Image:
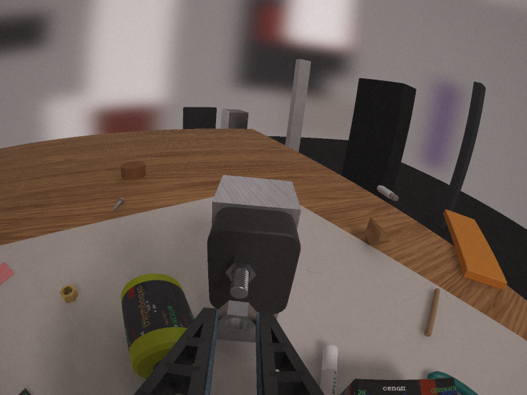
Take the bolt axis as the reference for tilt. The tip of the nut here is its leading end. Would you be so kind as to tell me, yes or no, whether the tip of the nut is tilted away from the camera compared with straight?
No
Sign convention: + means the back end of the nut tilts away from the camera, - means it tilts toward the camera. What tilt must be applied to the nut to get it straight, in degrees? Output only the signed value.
-6
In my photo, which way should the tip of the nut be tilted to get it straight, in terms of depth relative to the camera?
Away from the camera
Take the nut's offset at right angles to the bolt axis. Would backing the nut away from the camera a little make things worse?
No
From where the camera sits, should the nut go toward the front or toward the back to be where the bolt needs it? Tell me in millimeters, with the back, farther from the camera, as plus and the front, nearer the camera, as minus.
+1.1 mm
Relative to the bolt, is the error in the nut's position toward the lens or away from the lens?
Toward the lens
